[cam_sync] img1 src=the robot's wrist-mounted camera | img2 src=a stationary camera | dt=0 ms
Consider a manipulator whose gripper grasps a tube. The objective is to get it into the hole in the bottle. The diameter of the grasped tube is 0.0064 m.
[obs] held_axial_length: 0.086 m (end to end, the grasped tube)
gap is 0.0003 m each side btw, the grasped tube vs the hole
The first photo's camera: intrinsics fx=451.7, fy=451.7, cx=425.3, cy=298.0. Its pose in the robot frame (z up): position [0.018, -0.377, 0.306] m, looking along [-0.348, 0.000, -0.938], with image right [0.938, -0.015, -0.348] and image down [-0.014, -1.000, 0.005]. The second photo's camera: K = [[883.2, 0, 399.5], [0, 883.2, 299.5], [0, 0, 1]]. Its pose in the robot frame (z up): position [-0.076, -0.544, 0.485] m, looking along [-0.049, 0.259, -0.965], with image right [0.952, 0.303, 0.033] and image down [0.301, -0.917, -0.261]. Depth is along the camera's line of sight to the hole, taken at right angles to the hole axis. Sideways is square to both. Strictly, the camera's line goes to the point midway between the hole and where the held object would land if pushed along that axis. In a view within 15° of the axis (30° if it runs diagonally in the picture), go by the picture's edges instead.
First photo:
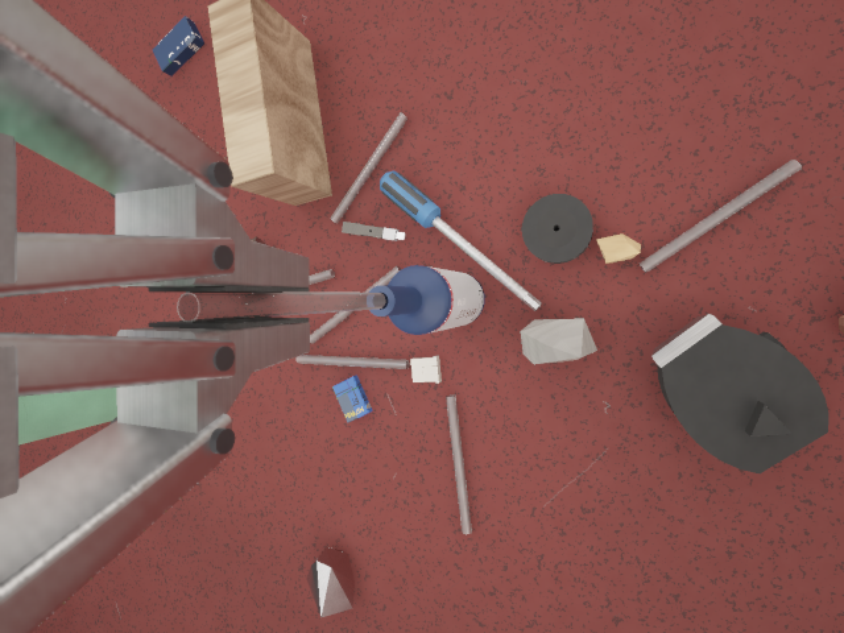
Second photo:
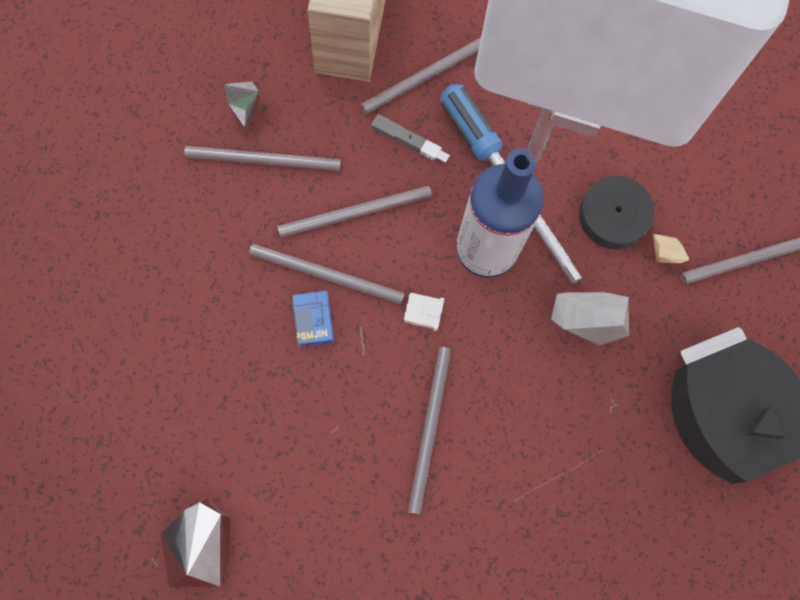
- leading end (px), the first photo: (378, 300)
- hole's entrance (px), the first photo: (380, 300)
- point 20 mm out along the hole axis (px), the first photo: (356, 301)
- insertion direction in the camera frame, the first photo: [0.35, 0.00, 0.94]
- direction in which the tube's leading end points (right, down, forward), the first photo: [0.36, -0.01, 0.93]
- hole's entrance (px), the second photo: (521, 162)
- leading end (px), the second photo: (533, 155)
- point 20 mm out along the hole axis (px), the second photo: (529, 141)
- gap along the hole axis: 9.0 mm
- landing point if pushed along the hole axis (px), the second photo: (529, 164)
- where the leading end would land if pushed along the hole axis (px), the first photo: (388, 300)
